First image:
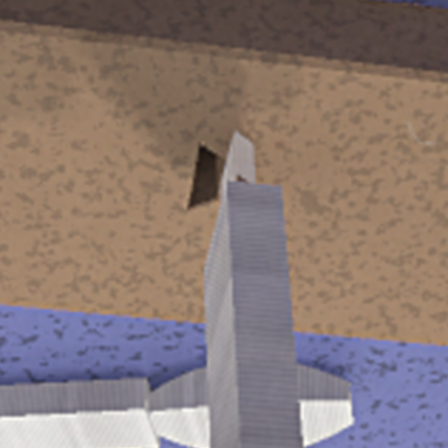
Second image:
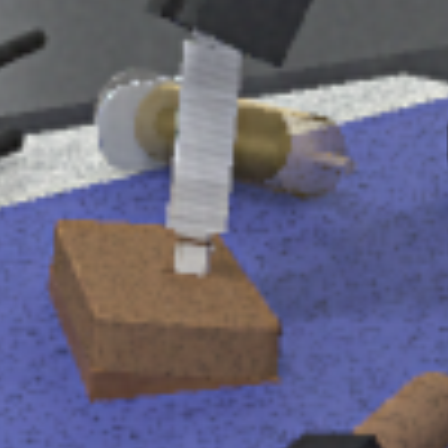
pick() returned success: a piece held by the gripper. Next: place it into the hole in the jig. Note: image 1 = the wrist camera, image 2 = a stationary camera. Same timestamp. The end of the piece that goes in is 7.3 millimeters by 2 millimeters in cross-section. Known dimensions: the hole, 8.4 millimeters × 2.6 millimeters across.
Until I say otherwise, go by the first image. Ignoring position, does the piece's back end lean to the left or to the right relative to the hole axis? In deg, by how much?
right, 1 degree
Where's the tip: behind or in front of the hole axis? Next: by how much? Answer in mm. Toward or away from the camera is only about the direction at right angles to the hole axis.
in front, 2.6 mm
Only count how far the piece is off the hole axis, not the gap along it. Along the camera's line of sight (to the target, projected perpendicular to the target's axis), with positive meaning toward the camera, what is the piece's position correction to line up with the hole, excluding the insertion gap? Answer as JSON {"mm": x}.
{"mm": -2.6}
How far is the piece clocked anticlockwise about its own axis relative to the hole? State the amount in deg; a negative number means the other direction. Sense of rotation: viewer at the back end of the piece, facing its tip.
-2
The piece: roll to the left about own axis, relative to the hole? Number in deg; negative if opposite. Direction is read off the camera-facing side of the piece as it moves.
-2
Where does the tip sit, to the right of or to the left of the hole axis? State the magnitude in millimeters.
right, 2.8 mm
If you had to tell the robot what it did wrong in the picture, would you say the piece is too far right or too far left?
I'd say it's too far right.
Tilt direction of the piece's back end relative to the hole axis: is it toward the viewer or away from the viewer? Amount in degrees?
0 degrees
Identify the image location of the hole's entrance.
[207, 179]
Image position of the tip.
[237, 159]
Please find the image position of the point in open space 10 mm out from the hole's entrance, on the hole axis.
[207, 257]
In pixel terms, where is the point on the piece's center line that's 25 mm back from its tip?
[250, 373]
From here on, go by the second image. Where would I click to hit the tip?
[192, 272]
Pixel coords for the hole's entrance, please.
[175, 270]
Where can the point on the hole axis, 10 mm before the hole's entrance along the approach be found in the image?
[180, 221]
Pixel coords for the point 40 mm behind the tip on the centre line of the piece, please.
[210, 75]
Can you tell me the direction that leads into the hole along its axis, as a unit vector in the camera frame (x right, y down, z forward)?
[-0.11, 0.95, 0.29]
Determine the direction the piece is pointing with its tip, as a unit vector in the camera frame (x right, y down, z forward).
[-0.12, 0.94, 0.31]
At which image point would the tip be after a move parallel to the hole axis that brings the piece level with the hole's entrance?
[192, 273]
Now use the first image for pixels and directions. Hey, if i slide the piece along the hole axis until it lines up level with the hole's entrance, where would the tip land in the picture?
[237, 158]
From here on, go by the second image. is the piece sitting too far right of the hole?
yes
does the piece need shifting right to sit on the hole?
no
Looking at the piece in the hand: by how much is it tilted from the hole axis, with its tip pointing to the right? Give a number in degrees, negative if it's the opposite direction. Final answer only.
0
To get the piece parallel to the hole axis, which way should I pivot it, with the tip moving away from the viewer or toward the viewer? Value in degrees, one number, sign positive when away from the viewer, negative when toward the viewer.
-1
